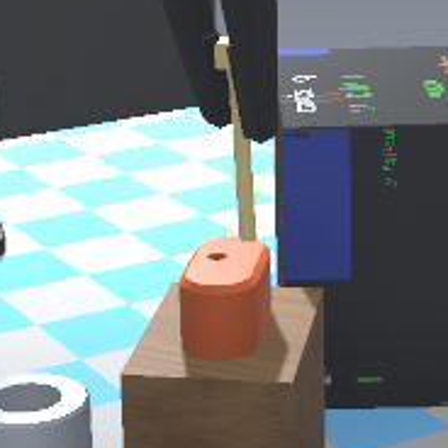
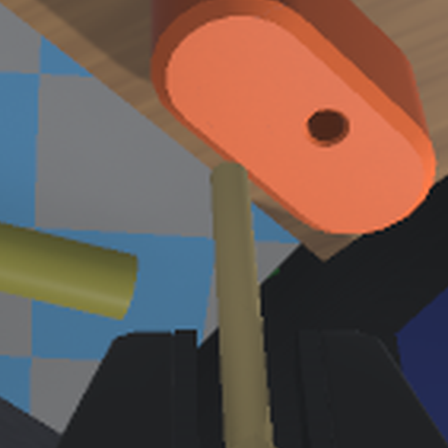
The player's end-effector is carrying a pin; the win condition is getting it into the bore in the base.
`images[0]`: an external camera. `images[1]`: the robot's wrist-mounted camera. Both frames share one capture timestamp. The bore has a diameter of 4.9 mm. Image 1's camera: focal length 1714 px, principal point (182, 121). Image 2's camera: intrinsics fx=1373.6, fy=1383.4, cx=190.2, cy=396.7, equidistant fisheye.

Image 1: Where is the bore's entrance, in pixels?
(217, 256)
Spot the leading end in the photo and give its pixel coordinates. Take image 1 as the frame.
(248, 239)
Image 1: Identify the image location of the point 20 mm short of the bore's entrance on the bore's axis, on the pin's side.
(215, 187)
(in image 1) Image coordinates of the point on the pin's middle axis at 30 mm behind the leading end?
(241, 133)
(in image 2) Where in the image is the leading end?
(229, 177)
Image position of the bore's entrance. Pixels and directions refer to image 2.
(326, 127)
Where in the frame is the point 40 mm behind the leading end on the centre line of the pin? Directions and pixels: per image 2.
(246, 411)
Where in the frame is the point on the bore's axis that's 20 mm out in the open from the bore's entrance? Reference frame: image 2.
(342, 230)
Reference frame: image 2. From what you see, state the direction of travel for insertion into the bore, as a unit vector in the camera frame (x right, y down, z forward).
[-0.02, -0.73, 0.68]
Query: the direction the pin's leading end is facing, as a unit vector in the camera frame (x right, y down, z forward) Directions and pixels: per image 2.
[-0.02, -0.70, 0.71]
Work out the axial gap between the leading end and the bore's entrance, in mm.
7.9 mm
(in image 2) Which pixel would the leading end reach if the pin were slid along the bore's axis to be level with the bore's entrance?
(226, 138)
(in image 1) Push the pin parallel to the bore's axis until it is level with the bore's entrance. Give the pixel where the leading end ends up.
(248, 267)
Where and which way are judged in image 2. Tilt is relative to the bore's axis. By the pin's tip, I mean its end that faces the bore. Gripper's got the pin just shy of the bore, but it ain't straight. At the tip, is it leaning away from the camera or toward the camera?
Away
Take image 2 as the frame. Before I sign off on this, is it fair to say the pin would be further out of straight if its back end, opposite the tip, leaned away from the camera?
No
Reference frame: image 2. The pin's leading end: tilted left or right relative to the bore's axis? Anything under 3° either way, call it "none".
none
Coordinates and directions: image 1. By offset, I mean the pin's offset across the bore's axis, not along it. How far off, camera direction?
9.3 mm too close to the camera.
